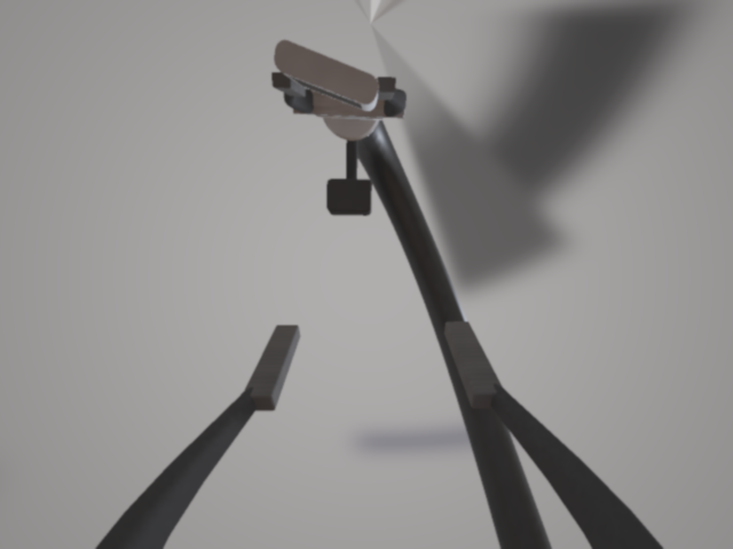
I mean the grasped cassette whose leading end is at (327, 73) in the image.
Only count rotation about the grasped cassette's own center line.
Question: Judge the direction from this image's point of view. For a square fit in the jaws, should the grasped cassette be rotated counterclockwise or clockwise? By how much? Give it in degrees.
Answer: 17° counterclockwise
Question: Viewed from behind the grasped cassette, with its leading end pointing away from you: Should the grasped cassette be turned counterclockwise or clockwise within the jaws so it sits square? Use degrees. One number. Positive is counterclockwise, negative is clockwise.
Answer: -17
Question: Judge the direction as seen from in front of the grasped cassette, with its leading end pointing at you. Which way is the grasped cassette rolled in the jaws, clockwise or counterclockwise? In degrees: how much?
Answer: 17° clockwise
